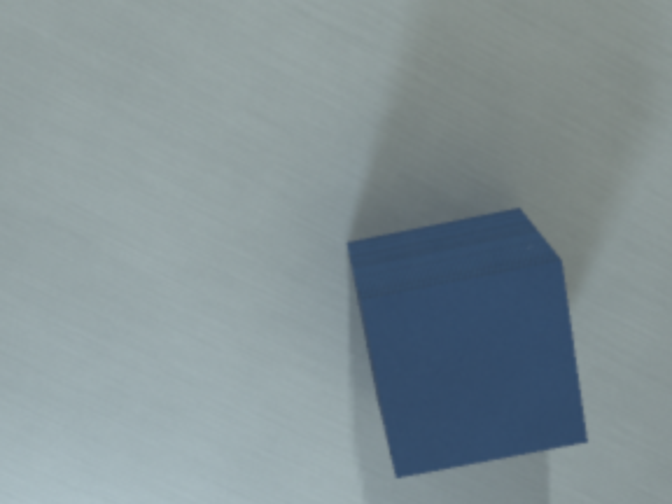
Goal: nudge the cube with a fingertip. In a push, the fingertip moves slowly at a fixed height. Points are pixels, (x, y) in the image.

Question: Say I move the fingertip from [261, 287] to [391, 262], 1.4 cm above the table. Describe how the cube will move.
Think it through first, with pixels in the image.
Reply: In the image, it goes mostly right.
The center of mass is at [460, 337]. Projected to the push's height, it's at [456, 327].
The push's line passes above the center of mass.
Pushing right, above the center of mass, turns it clockwise.
Answer: It slides, and turns clockwise by about 25° (seen from above).
